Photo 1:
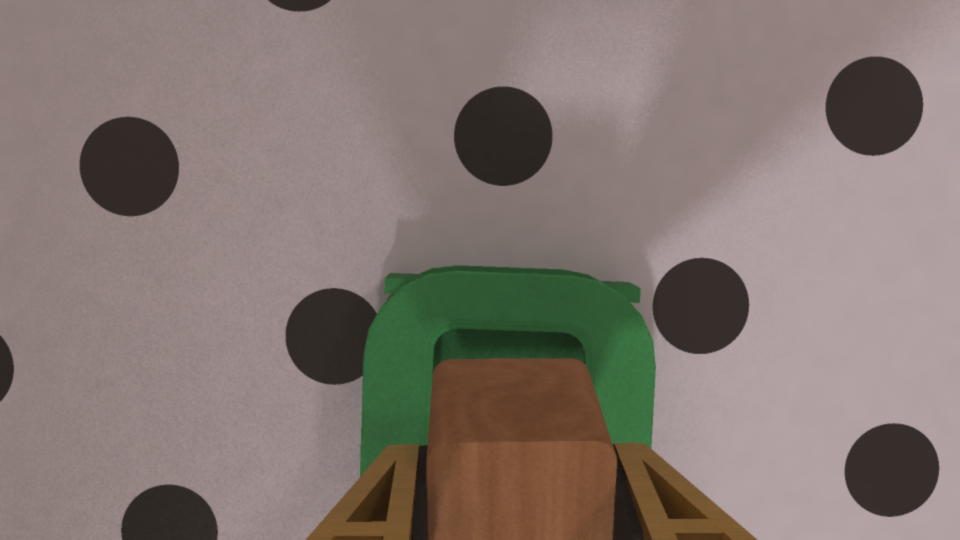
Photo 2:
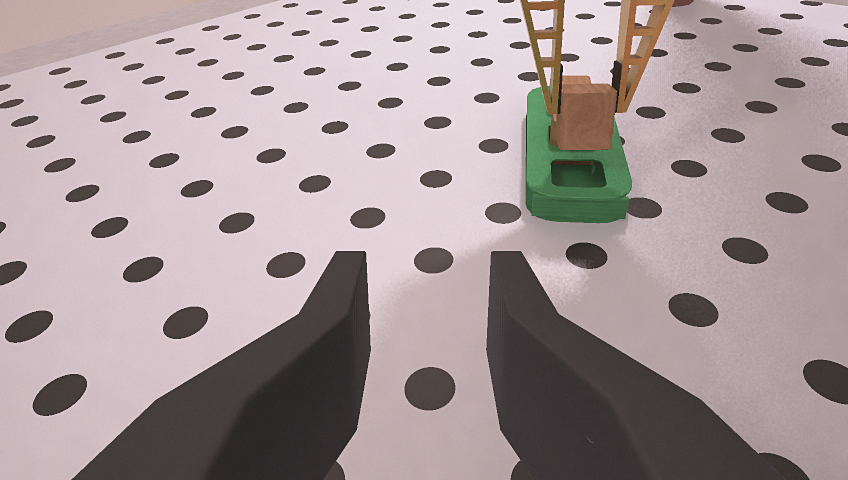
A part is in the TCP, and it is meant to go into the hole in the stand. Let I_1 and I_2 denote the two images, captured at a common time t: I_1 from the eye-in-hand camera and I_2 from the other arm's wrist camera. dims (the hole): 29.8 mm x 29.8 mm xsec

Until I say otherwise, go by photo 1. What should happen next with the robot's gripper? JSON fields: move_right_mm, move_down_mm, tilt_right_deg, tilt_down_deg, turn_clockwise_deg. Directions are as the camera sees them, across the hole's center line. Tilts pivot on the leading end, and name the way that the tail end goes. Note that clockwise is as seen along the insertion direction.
{"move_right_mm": 0.3, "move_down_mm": 0.1, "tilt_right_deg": 0, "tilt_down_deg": -13, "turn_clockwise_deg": 2}
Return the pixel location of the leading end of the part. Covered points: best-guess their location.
(510, 429)
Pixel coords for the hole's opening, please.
(507, 406)
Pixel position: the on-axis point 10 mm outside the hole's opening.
(509, 418)
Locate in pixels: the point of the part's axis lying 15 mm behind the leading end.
(515, 473)
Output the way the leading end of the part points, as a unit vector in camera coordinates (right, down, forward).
[-0.02, -0.30, 0.95]
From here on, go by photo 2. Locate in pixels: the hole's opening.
(577, 171)
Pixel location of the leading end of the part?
(582, 143)
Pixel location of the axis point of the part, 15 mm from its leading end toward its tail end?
(584, 115)
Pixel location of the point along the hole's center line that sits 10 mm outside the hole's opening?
(579, 156)
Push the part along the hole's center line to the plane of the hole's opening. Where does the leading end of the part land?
(578, 171)
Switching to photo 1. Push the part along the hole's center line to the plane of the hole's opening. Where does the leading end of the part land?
(505, 406)
